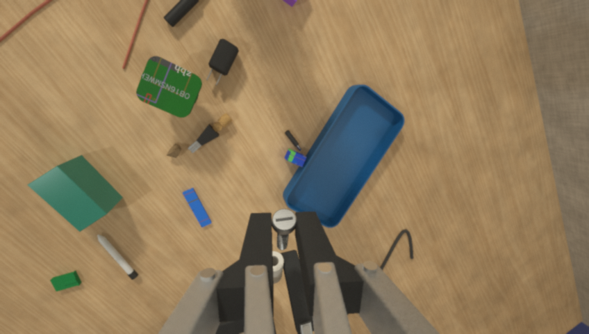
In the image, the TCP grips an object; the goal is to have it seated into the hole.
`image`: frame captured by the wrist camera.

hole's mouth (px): (273, 260)
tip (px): (282, 245)
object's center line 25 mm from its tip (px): (283, 224)
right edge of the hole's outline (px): (278, 261)
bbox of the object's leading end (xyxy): [276, 239, 287, 250]
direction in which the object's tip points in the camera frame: [-0.07, 0.61, 0.79]
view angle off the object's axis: 21.9°
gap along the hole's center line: 27.2 mm
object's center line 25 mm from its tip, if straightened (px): (283, 224)
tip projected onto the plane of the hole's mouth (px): (280, 262)

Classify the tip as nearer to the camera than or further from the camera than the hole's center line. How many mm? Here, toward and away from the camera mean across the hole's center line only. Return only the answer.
nearer, 0.6 mm

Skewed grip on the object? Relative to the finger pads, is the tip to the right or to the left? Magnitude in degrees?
0.0°
